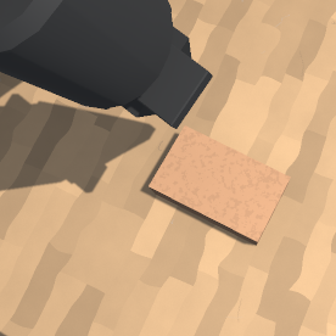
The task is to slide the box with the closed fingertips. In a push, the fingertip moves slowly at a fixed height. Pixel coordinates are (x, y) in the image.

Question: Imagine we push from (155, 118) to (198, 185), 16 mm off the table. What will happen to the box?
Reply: It slides, and turns counterclockwise by about 10° (seen from above).
